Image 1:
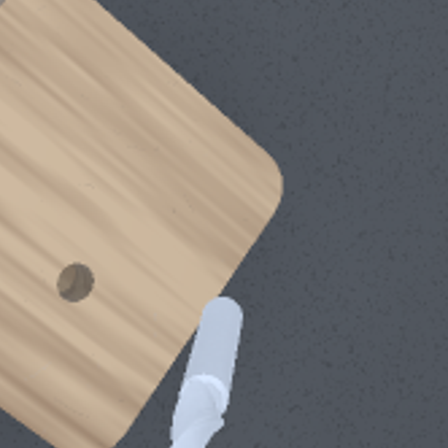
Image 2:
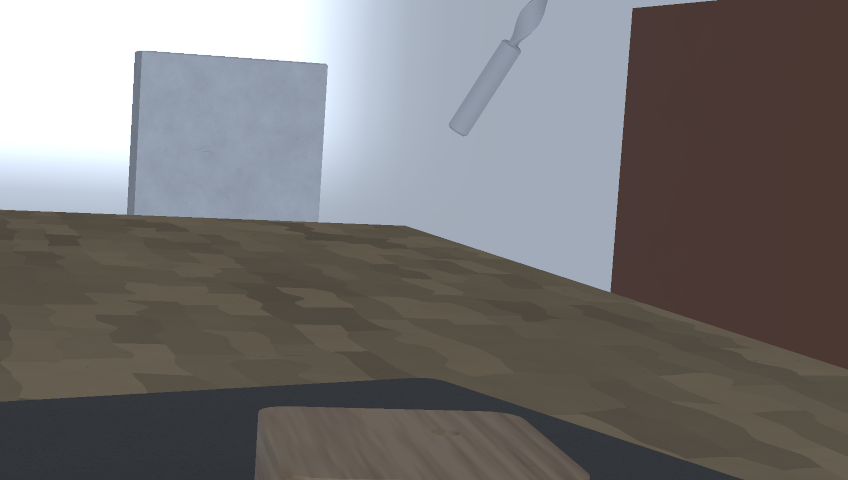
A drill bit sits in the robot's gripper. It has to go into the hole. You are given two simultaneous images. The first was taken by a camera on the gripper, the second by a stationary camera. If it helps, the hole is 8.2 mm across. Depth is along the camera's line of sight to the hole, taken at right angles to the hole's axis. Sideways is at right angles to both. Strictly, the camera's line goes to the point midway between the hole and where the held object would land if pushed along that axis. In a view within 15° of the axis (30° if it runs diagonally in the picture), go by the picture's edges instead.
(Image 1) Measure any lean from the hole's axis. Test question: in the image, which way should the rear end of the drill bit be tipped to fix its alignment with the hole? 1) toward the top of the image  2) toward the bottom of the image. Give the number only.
1
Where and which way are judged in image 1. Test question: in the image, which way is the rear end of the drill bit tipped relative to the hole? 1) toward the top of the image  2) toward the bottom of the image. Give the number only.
2
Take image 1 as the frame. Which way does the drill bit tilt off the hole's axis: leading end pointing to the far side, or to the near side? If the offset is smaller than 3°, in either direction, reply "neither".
Far side
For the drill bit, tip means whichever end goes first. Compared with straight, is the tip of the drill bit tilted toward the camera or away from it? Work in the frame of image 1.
The tip is tilted 21.3° away from the camera.
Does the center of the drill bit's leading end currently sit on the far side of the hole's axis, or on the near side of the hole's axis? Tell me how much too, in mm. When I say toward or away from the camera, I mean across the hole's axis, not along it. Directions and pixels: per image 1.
Near side, 2.8 mm
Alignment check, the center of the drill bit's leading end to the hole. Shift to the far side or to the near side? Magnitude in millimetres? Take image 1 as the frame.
Far side, 2.8 mm
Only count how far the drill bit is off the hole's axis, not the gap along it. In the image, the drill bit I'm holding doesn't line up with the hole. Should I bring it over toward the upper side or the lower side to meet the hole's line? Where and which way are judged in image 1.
lower
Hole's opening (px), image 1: (75, 282)
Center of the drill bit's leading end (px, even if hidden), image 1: (222, 315)
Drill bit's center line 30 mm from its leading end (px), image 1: (201, 409)
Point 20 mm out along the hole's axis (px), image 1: (102, 294)
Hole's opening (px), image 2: (445, 432)
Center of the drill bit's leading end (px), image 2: (456, 131)
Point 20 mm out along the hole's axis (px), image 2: (450, 361)
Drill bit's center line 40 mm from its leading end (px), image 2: (537, 5)
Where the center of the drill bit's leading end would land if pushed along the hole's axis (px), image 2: (436, 435)
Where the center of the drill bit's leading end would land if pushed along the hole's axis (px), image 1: (73, 258)
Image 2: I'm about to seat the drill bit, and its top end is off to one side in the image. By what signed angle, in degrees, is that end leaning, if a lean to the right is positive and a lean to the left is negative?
28.6°
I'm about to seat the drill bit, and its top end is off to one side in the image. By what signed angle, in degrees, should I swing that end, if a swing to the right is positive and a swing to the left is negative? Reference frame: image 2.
-28.6°
